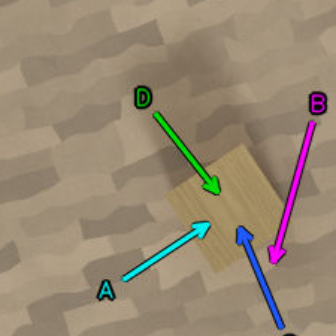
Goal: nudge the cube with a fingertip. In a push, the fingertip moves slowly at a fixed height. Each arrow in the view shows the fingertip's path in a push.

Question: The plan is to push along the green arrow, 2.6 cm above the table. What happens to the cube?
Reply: It slides along with almost no turn.
